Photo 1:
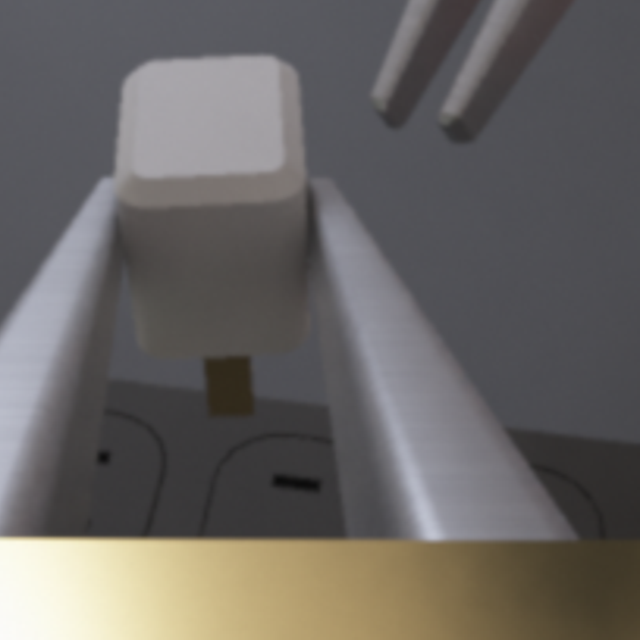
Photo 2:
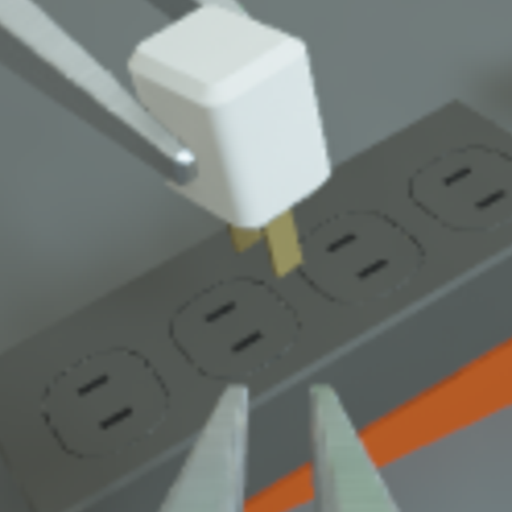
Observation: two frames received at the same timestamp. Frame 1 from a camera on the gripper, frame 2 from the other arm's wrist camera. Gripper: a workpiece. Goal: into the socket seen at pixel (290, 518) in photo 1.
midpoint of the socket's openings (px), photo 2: [233, 326]
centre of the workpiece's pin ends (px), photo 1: [231, 380]
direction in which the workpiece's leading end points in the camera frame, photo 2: [0.20, 0.66, 0.72]
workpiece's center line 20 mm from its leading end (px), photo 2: [246, 174]
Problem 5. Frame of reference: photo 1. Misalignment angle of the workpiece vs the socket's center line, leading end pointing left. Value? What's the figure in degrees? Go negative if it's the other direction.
-2
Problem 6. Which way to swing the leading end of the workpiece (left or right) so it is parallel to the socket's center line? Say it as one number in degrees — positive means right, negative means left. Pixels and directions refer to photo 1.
-2
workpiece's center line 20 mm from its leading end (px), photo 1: [222, 278]
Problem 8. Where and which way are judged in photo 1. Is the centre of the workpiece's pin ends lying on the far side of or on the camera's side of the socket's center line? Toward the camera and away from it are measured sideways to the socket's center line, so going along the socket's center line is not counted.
far side
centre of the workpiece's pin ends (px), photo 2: [268, 257]
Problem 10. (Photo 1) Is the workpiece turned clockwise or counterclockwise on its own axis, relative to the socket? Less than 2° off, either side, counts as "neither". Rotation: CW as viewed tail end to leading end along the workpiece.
counterclockwise
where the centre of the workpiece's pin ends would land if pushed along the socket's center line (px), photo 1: [234, 463]
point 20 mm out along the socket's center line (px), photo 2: [207, 256]
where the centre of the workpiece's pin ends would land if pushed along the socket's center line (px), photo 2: [290, 324]
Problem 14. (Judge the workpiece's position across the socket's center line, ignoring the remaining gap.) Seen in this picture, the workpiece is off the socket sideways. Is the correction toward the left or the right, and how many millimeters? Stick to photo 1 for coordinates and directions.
Toward the right, 8.1 mm
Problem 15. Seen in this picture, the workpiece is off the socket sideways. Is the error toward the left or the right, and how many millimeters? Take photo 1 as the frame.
Toward the left, 8.1 mm
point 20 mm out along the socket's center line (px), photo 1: [290, 430]
